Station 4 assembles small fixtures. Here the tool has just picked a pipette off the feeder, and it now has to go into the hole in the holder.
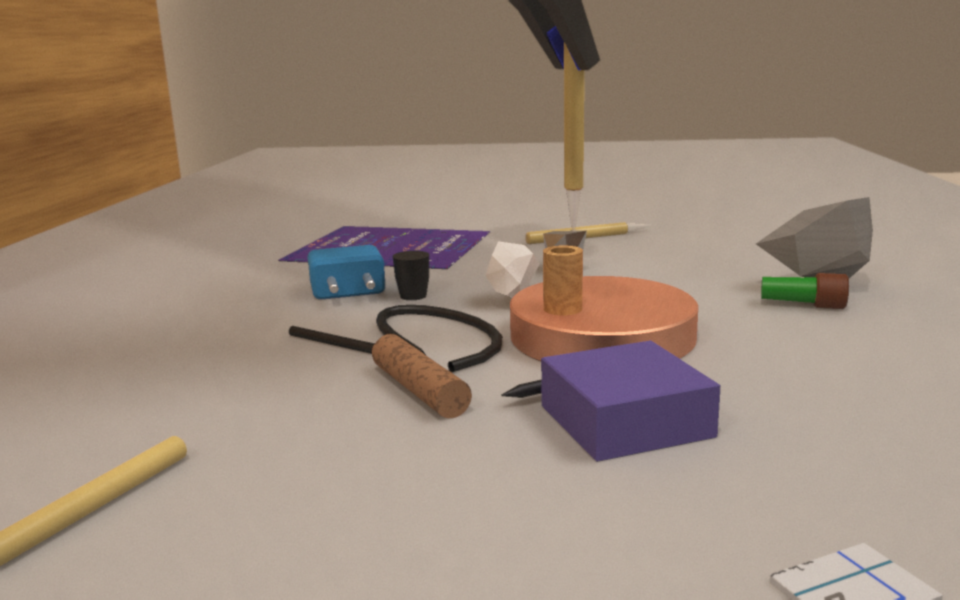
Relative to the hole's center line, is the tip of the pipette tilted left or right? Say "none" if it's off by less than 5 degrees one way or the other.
none
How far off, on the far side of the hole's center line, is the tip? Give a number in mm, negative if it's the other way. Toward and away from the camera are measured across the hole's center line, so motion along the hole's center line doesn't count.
+3.4
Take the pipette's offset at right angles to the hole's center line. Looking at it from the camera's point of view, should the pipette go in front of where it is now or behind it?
front
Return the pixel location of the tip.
(573, 232)
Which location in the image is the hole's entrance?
(562, 250)
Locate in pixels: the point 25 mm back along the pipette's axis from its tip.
(573, 175)
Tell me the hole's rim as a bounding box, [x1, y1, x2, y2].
[550, 247, 575, 253]
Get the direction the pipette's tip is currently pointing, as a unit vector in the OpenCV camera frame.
[0.03, 0.95, 0.30]
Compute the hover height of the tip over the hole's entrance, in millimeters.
7.2
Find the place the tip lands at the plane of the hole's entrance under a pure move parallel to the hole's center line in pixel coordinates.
(573, 248)
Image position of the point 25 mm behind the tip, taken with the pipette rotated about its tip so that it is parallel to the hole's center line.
(573, 175)
